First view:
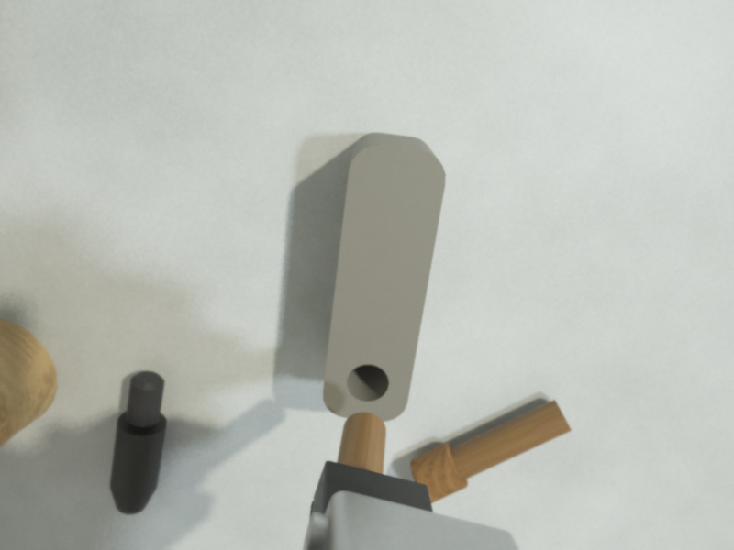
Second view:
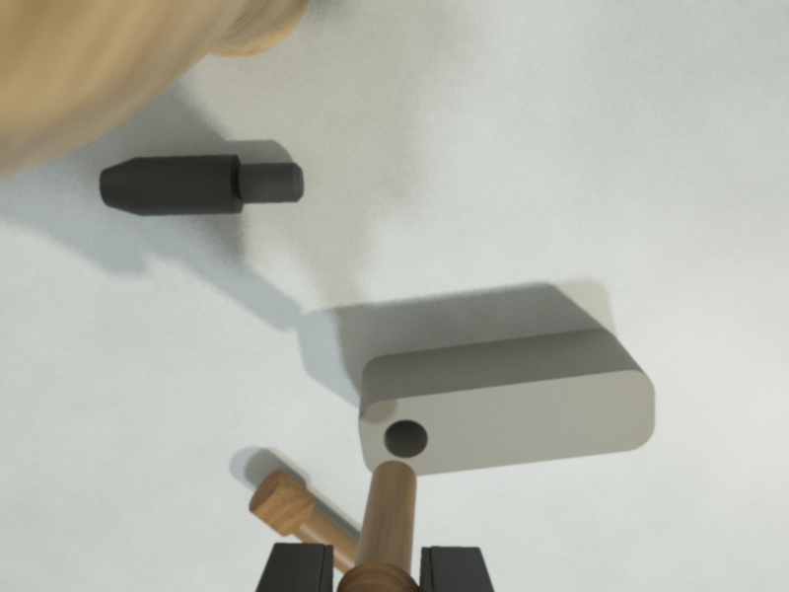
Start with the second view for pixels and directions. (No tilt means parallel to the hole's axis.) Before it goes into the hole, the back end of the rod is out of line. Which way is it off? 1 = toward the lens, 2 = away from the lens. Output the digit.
1
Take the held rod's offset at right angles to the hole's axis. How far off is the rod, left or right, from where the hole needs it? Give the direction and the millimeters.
2.6 mm left
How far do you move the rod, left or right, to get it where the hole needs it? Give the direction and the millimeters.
2.6 mm right
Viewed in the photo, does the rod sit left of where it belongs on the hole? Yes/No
Yes
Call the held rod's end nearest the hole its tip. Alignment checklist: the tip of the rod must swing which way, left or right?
left
